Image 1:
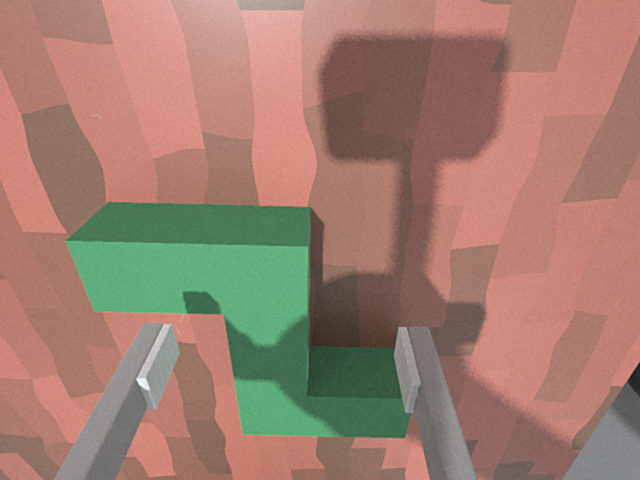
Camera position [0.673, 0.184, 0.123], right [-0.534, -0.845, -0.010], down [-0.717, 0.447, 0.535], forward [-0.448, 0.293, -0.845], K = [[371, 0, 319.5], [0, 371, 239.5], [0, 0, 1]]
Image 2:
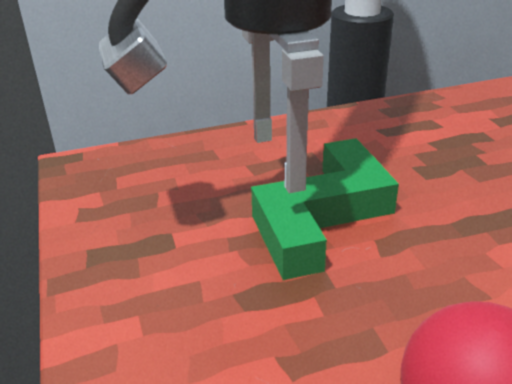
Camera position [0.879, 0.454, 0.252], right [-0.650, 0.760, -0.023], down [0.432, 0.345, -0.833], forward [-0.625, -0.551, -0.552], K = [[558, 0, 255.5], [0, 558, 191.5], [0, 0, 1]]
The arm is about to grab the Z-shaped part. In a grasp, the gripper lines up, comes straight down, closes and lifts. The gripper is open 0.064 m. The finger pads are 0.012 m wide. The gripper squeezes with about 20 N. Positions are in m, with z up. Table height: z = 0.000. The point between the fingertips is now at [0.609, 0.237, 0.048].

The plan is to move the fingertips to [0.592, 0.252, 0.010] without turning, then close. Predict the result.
It's held firmly, and lifts cleanly.

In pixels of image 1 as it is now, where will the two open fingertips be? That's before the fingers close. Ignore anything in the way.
[210, 305] and [367, 307]

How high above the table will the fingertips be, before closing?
0.010 m
